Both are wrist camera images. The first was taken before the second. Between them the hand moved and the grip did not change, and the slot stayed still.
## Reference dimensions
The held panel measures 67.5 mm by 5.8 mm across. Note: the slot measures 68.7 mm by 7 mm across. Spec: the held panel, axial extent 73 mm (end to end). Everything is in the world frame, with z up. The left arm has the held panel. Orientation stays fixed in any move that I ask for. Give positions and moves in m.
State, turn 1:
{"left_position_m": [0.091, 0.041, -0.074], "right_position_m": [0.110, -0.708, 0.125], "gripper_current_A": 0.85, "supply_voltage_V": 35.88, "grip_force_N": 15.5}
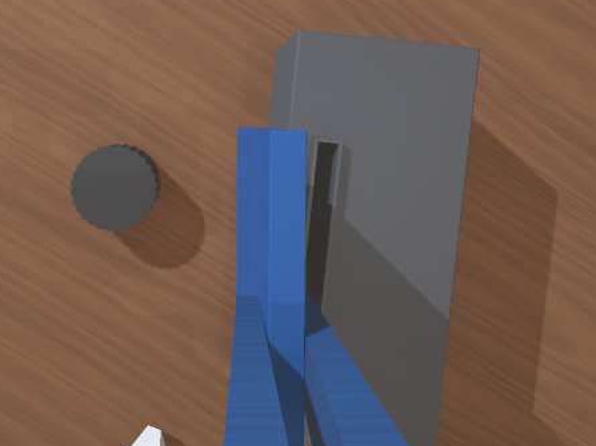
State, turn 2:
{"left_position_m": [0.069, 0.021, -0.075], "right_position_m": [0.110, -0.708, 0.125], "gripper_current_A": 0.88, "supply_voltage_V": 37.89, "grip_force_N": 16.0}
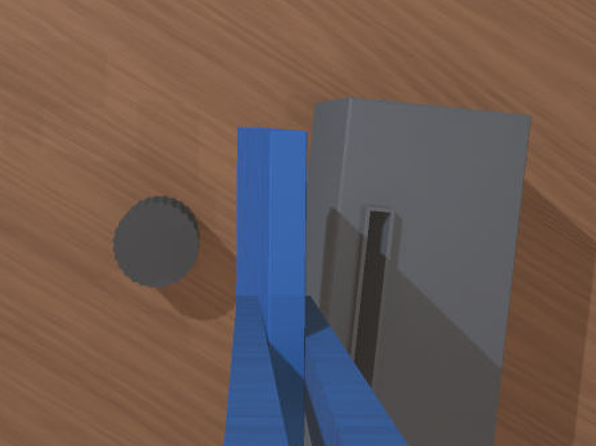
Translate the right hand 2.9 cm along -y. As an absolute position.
[0.110, -0.737, 0.125]
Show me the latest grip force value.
16.0 N
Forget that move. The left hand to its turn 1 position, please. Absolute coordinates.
[0.091, 0.041, -0.074]
